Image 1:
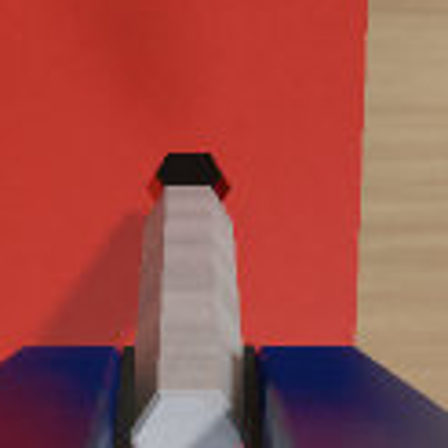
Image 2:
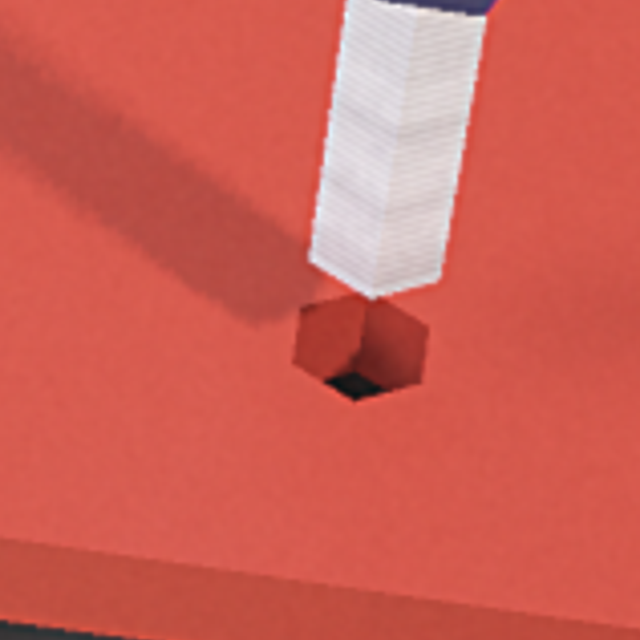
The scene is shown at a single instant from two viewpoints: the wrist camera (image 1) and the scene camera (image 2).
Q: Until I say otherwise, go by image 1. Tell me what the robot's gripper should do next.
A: It's lined up and straight, so slide it straight in.
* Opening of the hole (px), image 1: [188, 187]
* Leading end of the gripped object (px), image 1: [188, 220]
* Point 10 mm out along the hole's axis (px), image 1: [188, 231]
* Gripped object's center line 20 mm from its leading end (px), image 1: [188, 328]
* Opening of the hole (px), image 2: [361, 345]
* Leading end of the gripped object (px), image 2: [377, 247]
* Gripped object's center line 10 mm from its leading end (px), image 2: [399, 110]
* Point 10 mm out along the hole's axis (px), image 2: [382, 214]
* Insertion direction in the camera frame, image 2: [-0.20, 0.60, 0.77]
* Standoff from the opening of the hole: 8 mm
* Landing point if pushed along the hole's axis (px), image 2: [361, 345]
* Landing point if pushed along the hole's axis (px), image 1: [188, 187]
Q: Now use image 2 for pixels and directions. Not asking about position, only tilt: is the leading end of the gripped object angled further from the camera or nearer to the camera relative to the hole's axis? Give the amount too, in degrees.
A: 0.0 degrees
